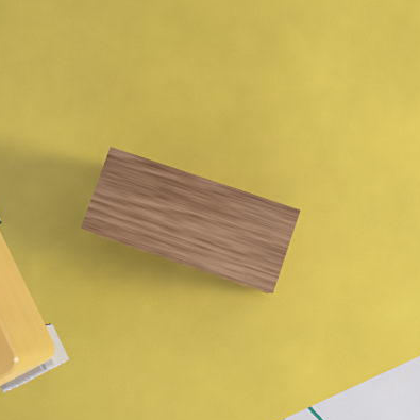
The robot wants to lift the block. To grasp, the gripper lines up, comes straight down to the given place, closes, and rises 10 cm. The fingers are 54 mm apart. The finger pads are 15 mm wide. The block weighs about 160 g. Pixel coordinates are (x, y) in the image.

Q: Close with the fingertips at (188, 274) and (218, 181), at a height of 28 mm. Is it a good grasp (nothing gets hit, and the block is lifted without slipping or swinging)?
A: Yes.
